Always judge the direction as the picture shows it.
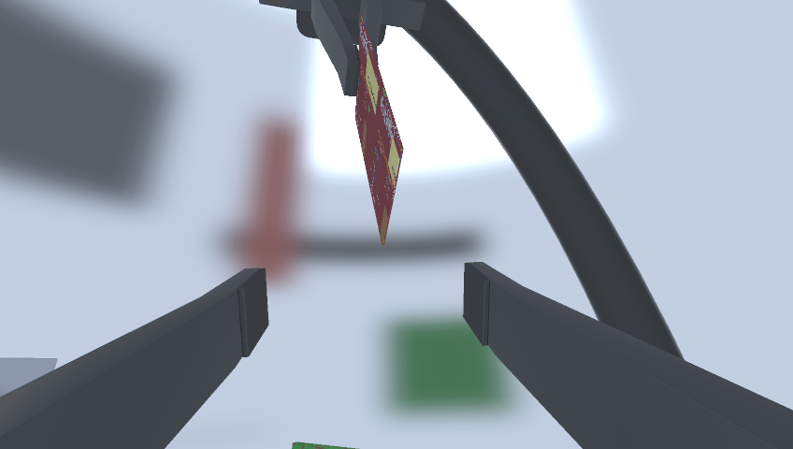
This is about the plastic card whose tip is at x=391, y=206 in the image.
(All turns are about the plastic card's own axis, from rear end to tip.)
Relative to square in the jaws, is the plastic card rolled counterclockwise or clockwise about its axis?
counterclockwise
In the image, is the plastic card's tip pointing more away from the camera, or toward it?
toward
